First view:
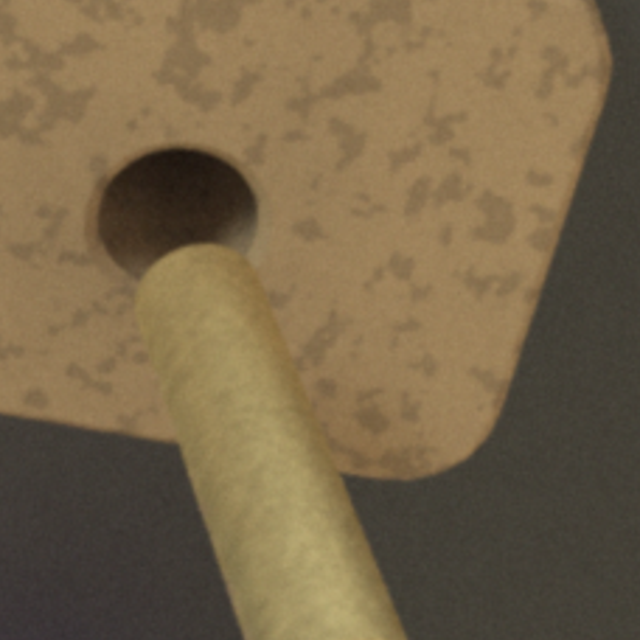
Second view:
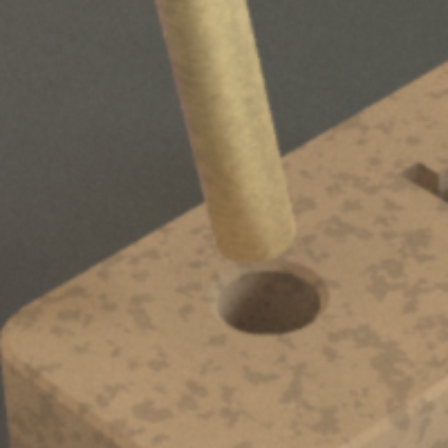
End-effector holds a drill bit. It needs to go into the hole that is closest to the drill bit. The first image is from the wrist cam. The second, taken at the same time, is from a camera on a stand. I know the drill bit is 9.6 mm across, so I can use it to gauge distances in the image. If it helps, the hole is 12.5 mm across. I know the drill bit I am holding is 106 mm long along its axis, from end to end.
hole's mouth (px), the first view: (178, 225)
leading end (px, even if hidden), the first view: (195, 292)
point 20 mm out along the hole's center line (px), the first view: (185, 360)
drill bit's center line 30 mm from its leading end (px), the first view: (285, 534)
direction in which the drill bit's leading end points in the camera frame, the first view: [-0.28, -0.53, 0.80]
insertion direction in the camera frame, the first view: [-0.11, -0.49, 0.87]
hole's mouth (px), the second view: (268, 296)
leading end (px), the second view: (256, 240)
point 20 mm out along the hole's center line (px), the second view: (264, 162)
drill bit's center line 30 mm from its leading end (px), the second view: (212, 50)
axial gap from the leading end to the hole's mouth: 9 mm
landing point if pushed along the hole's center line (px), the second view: (258, 299)
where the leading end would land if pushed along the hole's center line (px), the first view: (192, 233)
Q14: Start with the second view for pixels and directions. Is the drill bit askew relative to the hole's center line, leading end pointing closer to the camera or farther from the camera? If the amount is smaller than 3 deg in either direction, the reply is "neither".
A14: farther
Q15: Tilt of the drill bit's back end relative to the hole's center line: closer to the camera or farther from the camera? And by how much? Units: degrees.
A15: closer, 6 deg
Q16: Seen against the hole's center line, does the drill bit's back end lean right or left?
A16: left
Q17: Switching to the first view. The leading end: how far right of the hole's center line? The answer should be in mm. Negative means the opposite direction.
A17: 1
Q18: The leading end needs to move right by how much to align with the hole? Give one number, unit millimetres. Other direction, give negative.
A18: -1
